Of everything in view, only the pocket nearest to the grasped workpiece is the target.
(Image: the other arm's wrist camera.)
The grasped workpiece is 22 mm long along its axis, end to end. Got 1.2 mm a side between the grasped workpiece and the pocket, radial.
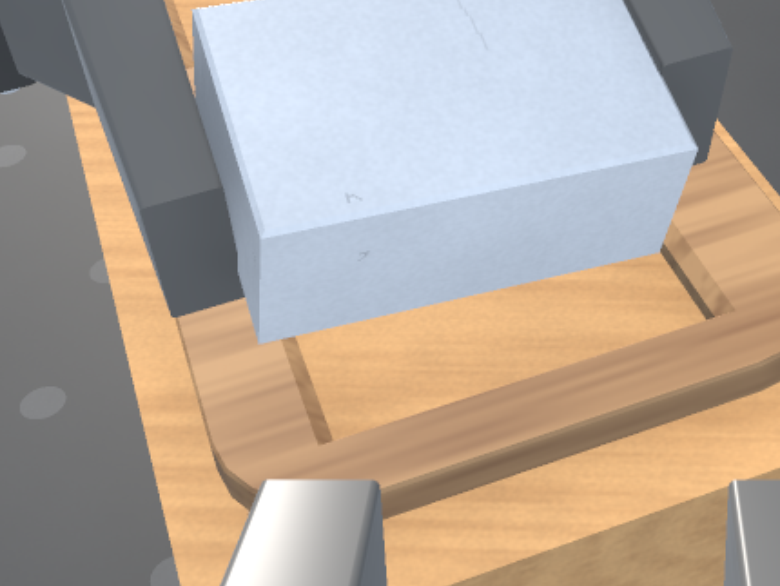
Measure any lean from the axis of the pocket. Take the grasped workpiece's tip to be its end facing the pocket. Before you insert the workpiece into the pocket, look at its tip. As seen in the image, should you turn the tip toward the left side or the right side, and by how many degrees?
The right side, 10 degrees
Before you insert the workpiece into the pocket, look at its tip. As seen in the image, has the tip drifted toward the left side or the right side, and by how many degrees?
The left side, 10 degrees
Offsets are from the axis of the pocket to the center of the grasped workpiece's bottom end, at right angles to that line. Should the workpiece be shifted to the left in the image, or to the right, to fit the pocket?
It should be shifted to the right.
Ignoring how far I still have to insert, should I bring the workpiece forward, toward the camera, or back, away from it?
I should bring it back.
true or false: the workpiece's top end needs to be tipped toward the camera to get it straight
false
